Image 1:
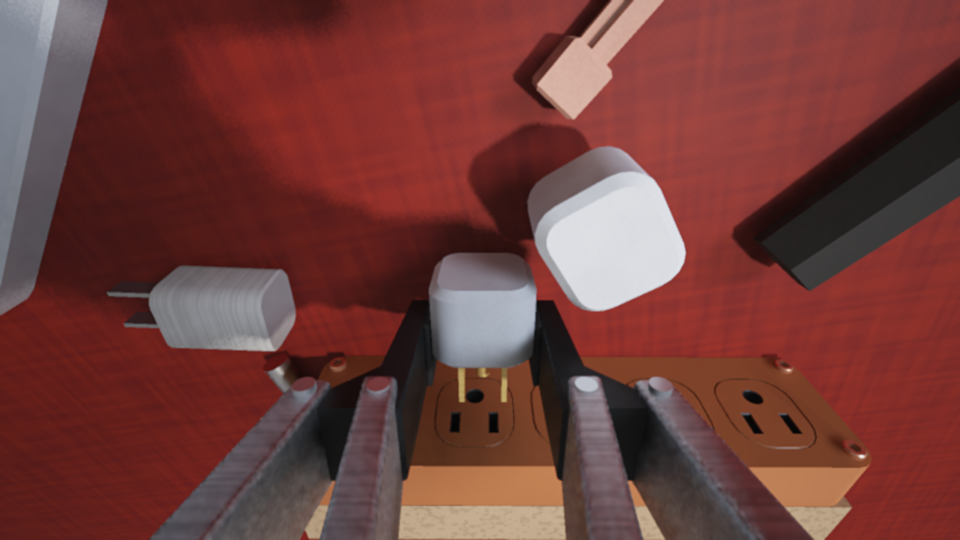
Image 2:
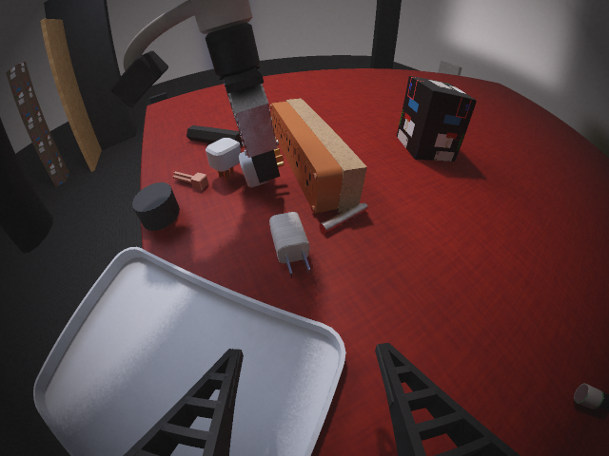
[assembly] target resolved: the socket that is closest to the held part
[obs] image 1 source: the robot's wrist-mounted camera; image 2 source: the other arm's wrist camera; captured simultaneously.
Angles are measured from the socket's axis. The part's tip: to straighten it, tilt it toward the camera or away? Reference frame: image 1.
Away, by 9°.
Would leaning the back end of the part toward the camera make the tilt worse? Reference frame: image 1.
No
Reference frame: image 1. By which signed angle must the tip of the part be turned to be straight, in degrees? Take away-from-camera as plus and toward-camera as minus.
+9°
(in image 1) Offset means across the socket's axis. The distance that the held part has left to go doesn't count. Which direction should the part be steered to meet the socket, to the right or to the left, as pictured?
It should be steered to the left.
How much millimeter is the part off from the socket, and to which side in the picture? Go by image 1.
2.8 mm to the right
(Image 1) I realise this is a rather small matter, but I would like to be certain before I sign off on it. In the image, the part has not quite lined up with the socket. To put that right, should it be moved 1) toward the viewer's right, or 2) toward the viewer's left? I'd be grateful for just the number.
2
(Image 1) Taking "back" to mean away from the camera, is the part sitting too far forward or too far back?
too far forward
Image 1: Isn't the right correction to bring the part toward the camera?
No
